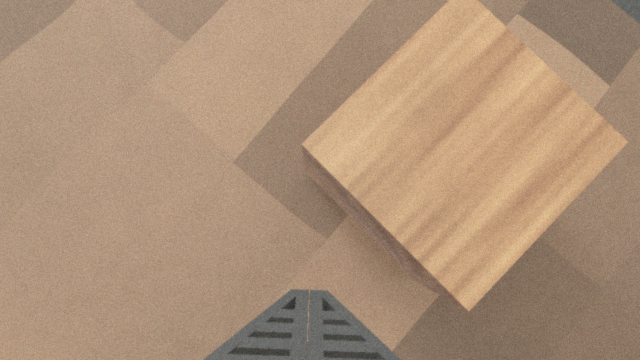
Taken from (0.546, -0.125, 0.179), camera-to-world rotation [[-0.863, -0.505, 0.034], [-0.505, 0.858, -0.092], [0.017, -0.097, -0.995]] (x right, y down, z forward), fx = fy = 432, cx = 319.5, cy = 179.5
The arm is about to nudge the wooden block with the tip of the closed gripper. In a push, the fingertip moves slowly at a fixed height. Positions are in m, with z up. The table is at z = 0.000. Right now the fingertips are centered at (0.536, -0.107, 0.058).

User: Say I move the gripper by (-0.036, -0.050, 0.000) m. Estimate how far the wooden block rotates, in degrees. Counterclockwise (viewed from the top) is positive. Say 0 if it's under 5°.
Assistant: 38

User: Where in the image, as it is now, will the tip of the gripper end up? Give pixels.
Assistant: (510, 209)

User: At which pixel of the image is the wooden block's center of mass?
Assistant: (433, 159)

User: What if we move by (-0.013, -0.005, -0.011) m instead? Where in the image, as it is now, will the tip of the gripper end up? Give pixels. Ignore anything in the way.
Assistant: (356, 300)

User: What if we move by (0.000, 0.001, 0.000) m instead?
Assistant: (306, 303)
